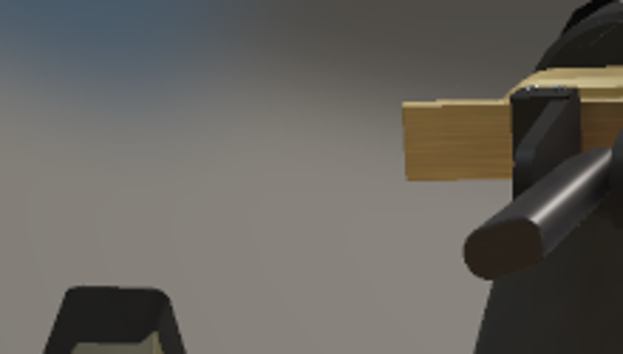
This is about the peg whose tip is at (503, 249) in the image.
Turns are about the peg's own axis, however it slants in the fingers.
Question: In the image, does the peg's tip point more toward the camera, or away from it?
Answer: toward
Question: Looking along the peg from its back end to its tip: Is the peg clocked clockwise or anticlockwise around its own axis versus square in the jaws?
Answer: clockwise
